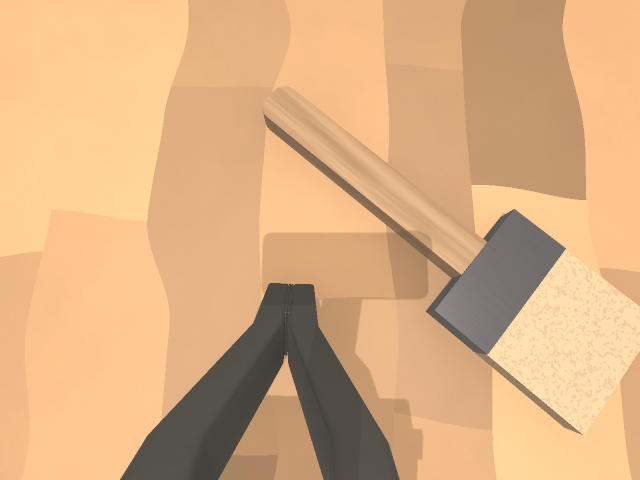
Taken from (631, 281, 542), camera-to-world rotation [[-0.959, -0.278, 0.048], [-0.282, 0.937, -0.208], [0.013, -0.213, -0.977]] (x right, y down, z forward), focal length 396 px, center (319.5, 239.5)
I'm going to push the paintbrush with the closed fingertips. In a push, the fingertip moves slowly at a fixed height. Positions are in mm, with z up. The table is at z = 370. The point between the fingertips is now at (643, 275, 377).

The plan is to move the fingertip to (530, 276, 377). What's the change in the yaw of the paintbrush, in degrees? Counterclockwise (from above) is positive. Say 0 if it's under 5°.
10
